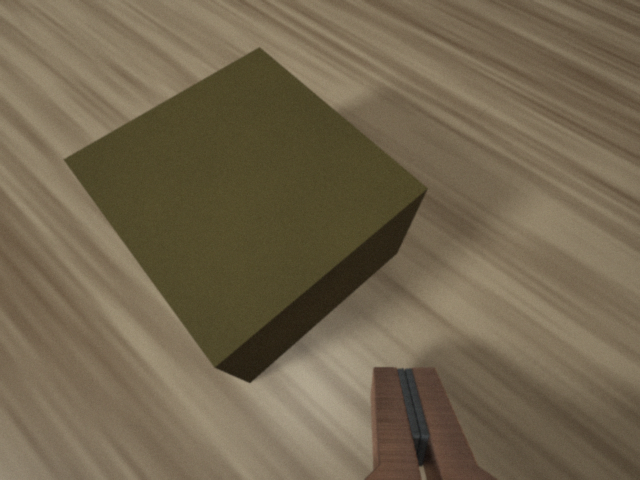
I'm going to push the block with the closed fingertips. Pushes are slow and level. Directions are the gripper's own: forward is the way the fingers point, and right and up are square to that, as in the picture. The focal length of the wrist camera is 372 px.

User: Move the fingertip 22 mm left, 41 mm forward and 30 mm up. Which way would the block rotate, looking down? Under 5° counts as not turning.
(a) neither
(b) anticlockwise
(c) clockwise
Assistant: b
